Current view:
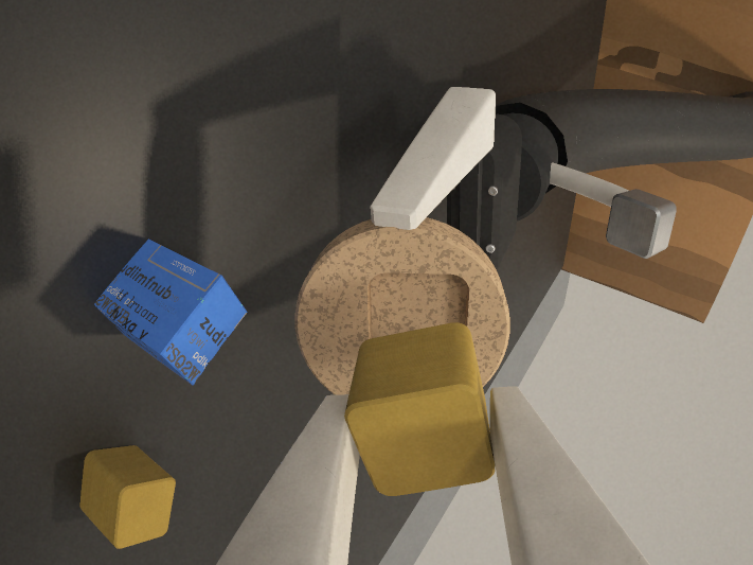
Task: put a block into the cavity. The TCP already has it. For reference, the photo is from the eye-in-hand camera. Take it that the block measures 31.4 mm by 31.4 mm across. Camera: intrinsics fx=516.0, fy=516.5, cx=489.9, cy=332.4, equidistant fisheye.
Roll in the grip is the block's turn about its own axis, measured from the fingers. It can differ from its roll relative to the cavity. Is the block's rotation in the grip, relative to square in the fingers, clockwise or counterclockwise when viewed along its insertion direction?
Counterclockwise
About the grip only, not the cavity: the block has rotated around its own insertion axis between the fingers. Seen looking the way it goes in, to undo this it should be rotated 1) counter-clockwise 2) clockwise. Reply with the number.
2
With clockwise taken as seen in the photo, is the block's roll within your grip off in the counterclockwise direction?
Yes
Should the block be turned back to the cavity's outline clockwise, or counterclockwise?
clockwise
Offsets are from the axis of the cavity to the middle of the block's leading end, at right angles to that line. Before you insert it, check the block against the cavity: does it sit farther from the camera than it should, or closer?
Closer
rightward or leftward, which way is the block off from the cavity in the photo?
rightward
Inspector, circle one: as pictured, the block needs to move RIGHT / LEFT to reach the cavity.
Left
